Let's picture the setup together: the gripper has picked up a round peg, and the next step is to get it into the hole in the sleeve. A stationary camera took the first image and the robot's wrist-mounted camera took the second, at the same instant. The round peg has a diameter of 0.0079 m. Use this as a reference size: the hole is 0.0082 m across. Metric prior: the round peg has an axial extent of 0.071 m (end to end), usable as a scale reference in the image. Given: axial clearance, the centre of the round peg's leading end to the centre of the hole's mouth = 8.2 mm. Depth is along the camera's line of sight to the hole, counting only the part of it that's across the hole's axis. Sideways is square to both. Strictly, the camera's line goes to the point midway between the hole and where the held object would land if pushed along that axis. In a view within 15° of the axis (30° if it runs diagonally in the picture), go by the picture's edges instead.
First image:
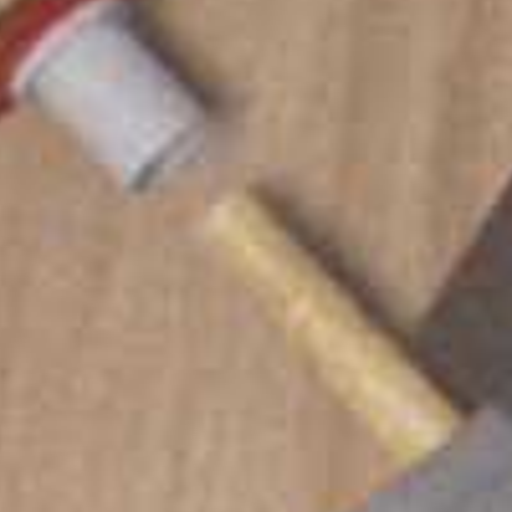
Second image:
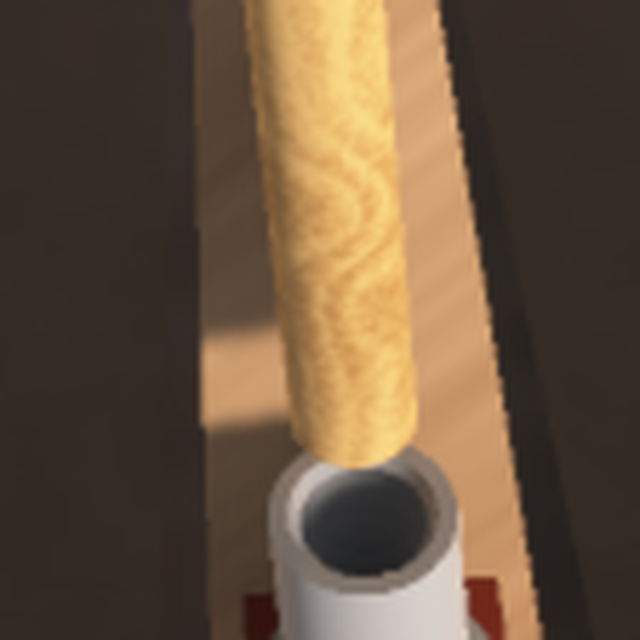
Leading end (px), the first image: (221, 211)
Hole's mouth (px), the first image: (170, 156)
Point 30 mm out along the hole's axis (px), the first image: (357, 359)
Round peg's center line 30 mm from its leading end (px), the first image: (410, 417)
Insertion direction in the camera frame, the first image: [-0.60, -0.74, 0.31]
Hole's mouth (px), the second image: (362, 512)
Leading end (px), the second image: (353, 415)
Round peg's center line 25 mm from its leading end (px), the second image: (322, 94)
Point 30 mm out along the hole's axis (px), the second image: (327, 138)
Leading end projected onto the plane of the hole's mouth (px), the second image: (362, 512)
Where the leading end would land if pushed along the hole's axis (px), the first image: (170, 156)
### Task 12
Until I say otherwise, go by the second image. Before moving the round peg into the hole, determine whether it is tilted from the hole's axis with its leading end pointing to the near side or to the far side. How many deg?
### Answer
0°
